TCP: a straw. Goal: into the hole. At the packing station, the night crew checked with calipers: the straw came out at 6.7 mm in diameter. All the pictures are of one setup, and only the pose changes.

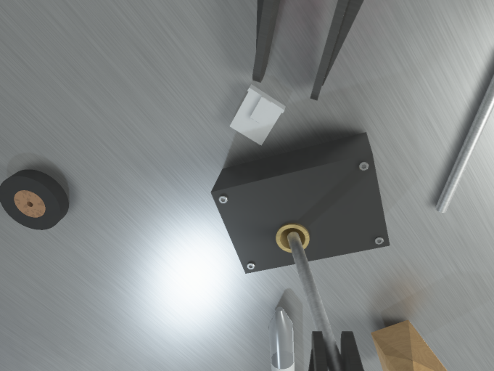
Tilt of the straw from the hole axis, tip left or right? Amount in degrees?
Left, 15 deg

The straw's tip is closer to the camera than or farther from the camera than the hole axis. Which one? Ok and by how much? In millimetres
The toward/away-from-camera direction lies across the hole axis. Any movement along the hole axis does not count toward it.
Closer, 2.2 mm

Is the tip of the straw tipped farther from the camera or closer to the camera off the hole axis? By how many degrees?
Closer, 4 deg

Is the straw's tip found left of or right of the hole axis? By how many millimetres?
Right, 0.1 mm

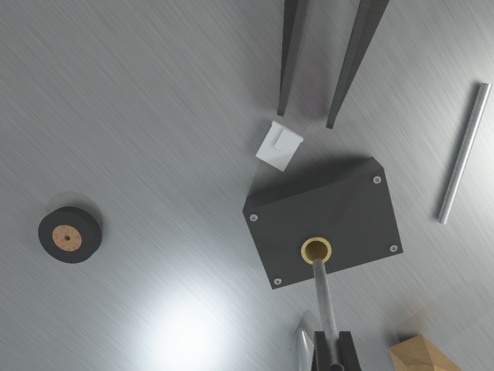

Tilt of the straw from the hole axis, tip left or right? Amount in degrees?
0 deg

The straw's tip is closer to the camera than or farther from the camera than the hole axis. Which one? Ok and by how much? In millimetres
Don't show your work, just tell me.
0.0 mm

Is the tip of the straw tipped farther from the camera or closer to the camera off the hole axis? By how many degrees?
0 deg

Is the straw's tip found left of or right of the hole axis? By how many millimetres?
0.0 mm

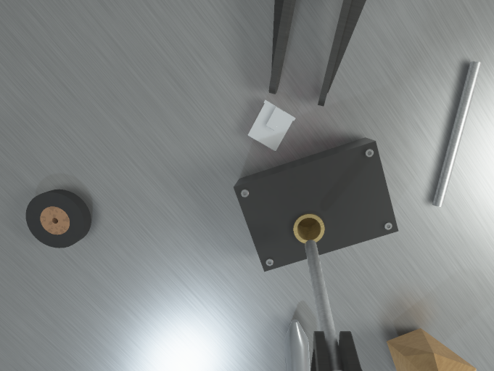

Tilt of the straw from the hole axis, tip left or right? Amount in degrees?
Left, 1 deg

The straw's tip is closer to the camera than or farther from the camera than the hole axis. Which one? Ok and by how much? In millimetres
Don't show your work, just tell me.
Farther, 4.1 mm

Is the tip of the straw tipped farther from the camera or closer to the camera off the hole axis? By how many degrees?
Closer, 16 deg

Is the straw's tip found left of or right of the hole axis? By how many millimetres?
Left, 0.8 mm

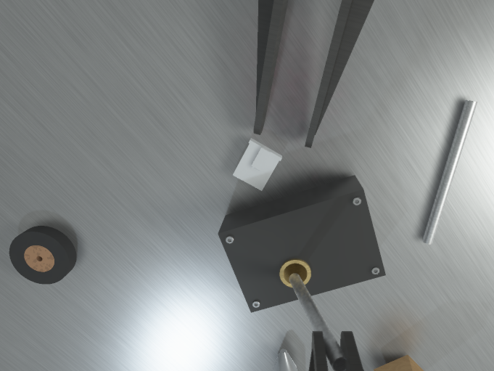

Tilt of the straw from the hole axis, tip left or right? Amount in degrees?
Left, 10 deg

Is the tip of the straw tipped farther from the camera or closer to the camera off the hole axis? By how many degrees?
Farther, 7 deg

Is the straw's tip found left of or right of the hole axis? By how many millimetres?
Left, 0.6 mm

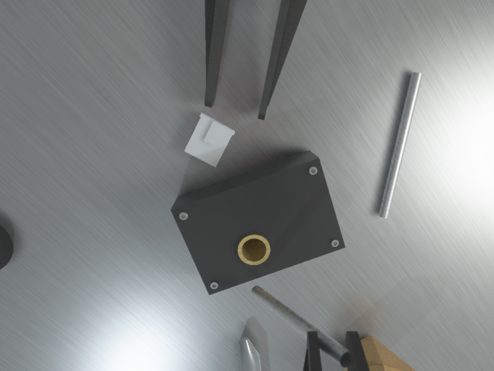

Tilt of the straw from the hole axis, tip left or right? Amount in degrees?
Left, 20 deg

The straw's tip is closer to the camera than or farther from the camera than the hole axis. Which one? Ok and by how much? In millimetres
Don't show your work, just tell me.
Farther, 21.6 mm

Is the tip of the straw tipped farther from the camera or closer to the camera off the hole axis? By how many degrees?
Farther, 7 deg

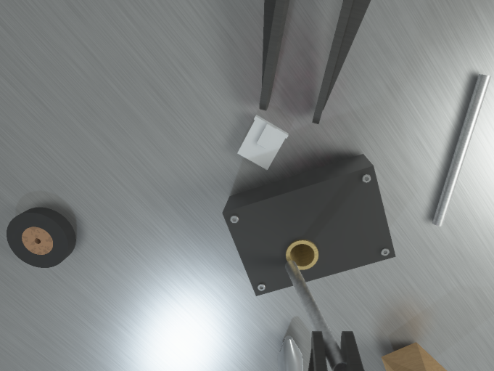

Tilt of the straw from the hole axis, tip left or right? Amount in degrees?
Left, 12 deg

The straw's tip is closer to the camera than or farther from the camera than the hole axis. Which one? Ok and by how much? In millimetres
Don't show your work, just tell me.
Farther, 5.1 mm

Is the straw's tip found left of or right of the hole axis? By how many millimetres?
Left, 7.1 mm

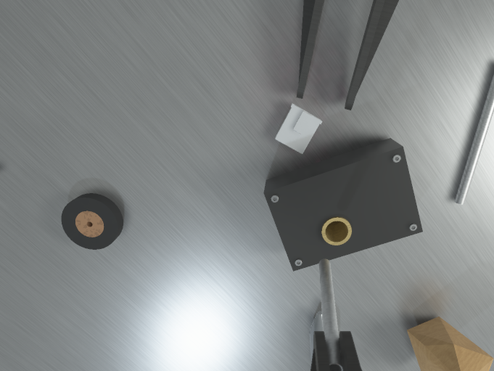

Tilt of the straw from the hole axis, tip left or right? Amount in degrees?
Right, 3 deg

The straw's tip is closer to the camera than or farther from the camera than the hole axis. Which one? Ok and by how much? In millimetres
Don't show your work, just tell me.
Farther, 7.5 mm

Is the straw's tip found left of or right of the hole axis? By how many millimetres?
Left, 12.0 mm

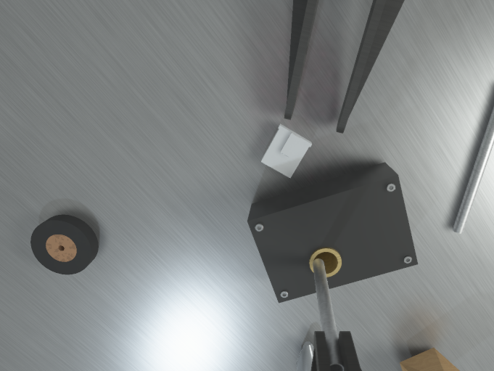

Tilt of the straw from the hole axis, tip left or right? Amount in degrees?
0 deg

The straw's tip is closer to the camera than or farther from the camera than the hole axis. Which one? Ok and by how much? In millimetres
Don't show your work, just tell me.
Closer, 0.9 mm

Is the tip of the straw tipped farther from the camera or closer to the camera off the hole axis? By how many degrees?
0 deg

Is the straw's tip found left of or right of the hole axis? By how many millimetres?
Left, 4.3 mm
